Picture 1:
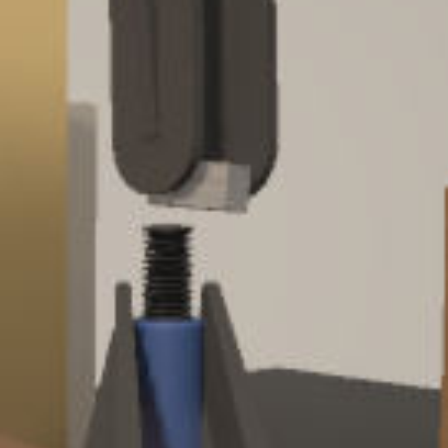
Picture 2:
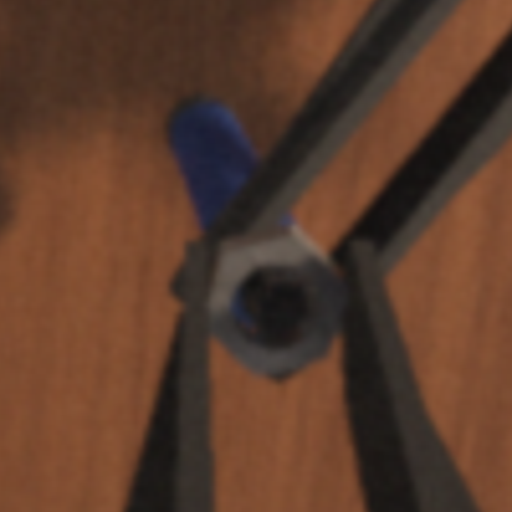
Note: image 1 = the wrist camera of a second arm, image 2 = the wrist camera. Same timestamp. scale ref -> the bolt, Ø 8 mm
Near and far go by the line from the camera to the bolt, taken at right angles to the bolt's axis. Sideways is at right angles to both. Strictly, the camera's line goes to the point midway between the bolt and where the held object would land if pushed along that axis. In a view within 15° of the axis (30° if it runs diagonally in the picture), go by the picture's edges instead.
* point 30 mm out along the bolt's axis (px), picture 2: (335, 412)
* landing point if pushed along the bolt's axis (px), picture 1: (197, 226)
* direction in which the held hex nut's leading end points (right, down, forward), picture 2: [-0.01, -0.14, 0.99]
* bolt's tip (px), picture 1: (167, 225)
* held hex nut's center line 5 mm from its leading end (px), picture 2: (274, 302)
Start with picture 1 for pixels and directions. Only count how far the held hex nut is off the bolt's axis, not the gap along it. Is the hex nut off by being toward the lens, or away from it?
Toward the lens, 0.9 mm.
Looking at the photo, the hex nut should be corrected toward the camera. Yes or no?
No
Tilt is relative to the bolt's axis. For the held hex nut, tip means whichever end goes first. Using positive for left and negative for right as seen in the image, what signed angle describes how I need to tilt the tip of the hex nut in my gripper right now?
-5°
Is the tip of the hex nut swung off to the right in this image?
No.
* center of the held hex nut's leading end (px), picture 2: (272, 291)
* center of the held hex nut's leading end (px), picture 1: (197, 208)
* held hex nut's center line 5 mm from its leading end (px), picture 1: (199, 174)
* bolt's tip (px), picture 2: (291, 320)
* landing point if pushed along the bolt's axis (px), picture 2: (269, 285)
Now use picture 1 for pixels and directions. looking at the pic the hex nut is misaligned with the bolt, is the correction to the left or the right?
to the left
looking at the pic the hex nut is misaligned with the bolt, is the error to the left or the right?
to the right
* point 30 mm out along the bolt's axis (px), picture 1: (167, 22)
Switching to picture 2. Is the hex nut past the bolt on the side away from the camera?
No
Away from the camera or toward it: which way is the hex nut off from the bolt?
toward
